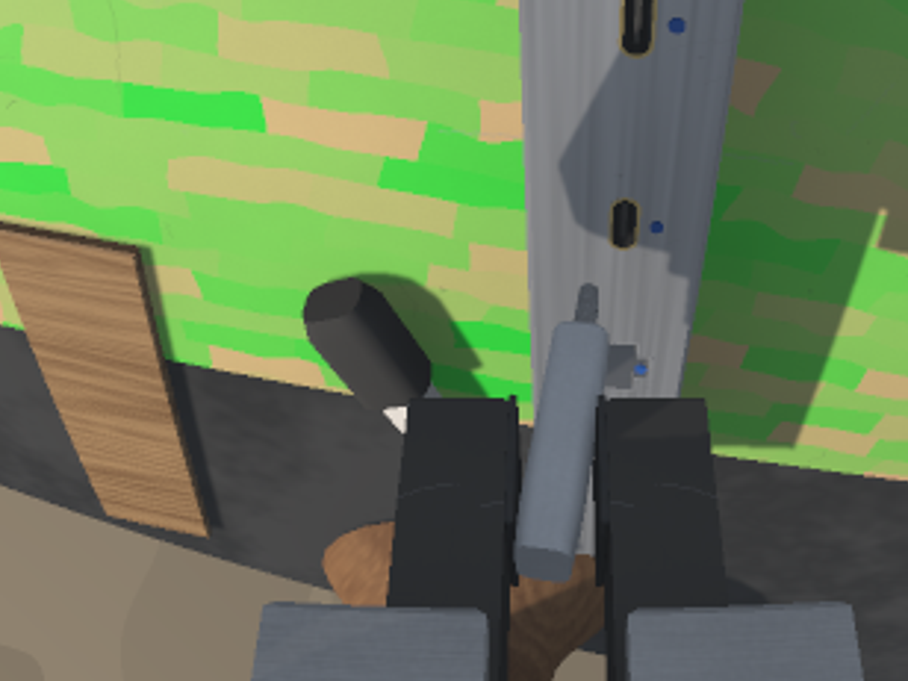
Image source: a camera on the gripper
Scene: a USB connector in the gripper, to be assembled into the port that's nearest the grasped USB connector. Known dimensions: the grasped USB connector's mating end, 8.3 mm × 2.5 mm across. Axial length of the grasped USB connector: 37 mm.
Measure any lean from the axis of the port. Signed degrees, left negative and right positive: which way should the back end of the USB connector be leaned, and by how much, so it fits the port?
+5°
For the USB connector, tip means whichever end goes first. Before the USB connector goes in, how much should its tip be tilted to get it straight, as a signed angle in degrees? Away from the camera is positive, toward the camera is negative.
+3°
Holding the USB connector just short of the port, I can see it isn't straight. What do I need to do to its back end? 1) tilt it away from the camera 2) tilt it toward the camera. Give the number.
2
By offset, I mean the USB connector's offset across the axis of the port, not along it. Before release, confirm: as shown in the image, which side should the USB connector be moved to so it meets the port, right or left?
Right
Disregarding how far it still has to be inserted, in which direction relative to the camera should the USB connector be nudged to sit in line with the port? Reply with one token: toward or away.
toward
